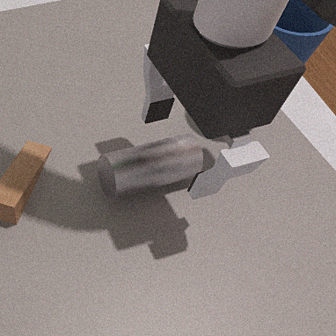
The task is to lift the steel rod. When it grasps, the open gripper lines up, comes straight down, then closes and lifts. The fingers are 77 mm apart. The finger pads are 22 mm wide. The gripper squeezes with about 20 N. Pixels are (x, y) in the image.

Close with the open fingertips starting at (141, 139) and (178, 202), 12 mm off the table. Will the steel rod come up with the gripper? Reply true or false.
true
